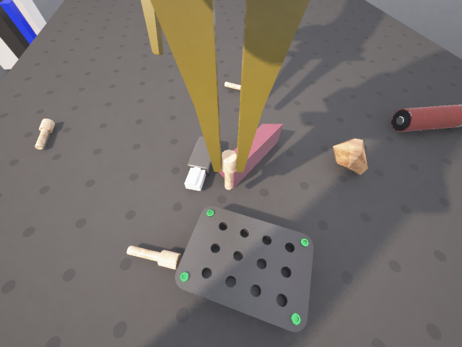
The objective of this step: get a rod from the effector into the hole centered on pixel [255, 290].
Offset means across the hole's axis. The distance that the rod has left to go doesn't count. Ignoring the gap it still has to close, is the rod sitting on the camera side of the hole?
No
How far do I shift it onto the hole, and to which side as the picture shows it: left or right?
25 mm to the right
